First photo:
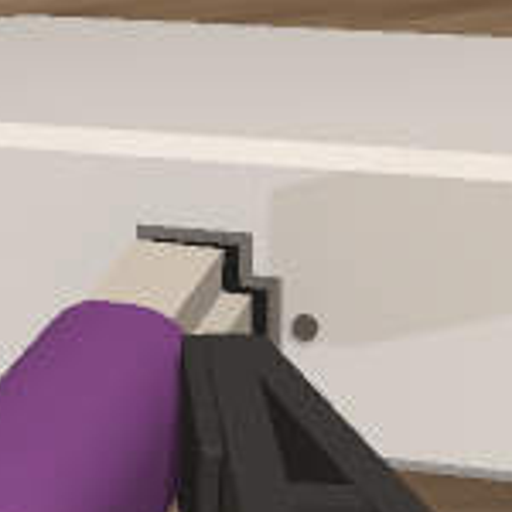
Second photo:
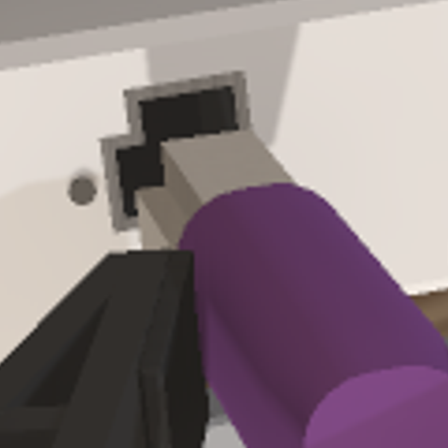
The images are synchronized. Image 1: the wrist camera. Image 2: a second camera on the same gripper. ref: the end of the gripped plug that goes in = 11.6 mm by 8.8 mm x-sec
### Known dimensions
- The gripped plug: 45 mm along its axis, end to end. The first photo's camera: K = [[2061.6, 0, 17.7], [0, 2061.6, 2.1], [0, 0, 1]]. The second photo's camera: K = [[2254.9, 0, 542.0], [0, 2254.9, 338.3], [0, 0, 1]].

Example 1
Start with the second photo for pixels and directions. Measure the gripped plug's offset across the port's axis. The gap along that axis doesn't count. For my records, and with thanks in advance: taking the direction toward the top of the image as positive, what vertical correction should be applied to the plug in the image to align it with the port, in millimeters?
+1.6 mm
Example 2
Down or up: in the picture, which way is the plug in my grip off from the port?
down
